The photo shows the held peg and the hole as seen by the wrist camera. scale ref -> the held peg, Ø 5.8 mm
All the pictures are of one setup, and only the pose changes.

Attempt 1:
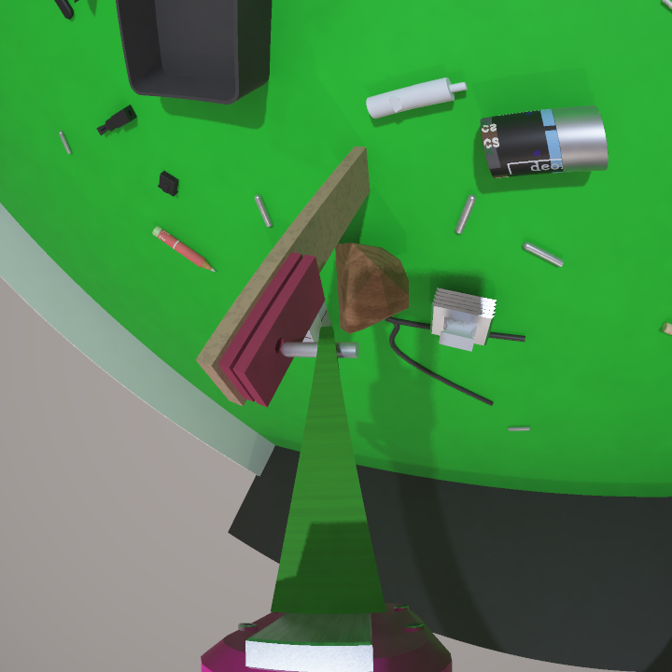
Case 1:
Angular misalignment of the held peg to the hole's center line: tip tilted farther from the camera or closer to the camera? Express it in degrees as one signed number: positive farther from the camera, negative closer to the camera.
3
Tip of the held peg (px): (281, 349)
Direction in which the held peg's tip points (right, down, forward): [-0.94, 0.00, 0.33]

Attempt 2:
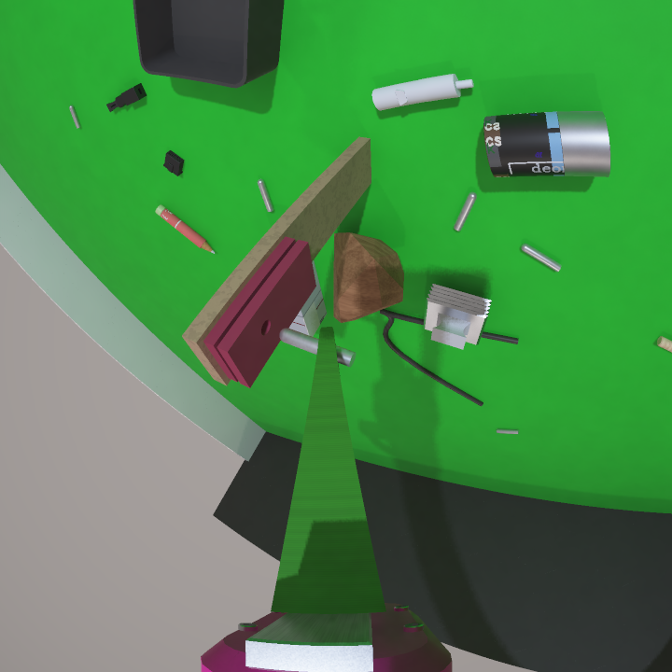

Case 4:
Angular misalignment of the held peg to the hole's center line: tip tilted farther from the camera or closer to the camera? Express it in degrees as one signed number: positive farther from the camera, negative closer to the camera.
0
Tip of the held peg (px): (280, 333)
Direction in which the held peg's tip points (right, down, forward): [-0.90, -0.32, 0.31]

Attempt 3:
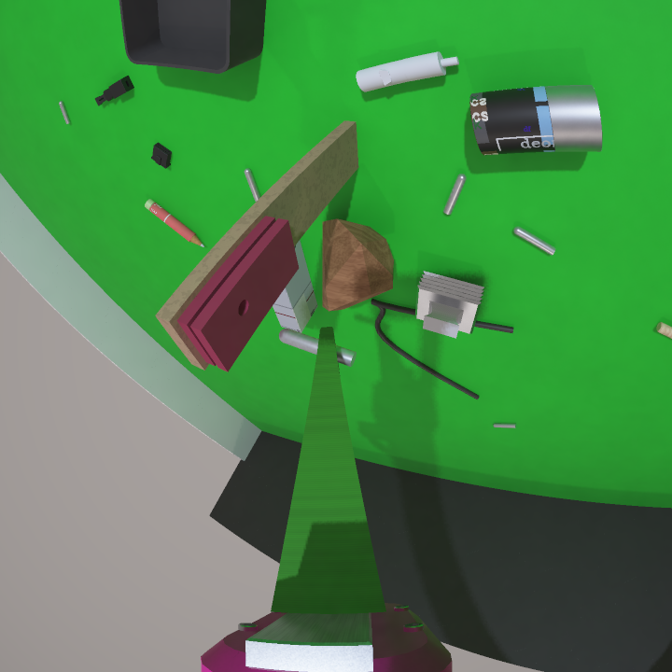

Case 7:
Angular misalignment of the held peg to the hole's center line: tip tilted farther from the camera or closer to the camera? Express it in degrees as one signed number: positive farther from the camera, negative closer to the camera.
-2
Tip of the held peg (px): (279, 333)
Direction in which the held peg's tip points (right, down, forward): [-0.91, -0.31, 0.27]

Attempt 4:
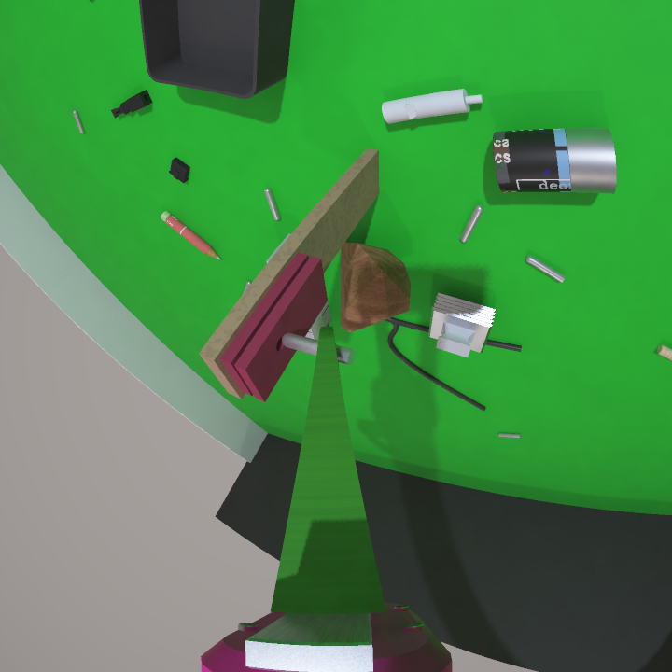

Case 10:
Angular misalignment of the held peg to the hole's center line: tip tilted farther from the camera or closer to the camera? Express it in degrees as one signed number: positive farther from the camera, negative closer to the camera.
10
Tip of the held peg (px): (283, 338)
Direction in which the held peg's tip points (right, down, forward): [-0.86, -0.21, 0.46]

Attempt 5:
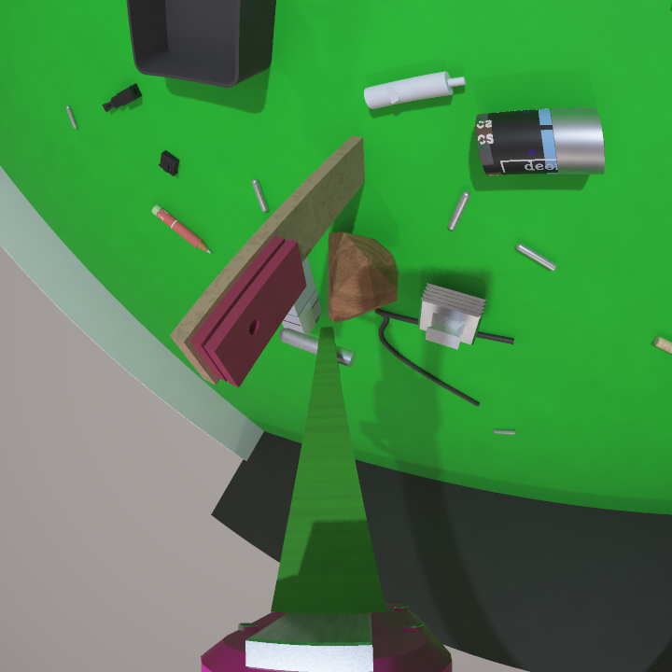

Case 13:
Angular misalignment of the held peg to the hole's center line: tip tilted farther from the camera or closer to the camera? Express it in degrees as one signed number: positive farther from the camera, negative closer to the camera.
0
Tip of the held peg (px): (280, 333)
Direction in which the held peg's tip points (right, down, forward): [-0.90, -0.32, 0.31]
